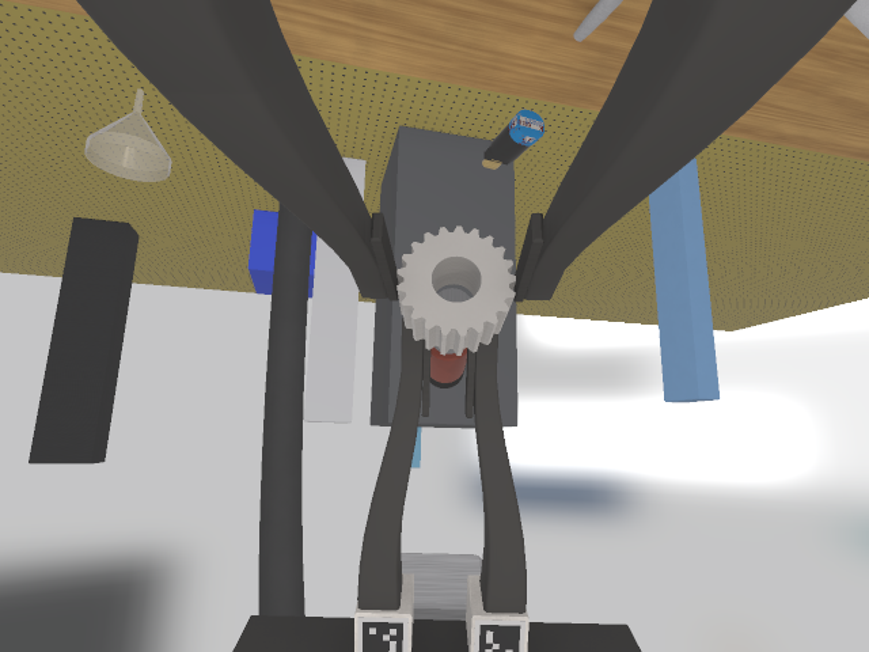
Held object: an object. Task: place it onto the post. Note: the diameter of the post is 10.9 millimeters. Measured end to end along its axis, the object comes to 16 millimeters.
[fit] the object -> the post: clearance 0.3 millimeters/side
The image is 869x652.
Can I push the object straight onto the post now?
Yes. It's lined up and straight, so push it straight on.
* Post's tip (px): [452, 307]
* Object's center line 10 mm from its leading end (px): [455, 289]
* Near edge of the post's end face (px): [449, 326]
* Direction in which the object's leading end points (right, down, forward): [0.00, 0.32, 0.95]
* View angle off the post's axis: 21°
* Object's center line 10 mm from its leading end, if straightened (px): [455, 289]
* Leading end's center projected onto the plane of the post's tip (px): [453, 307]
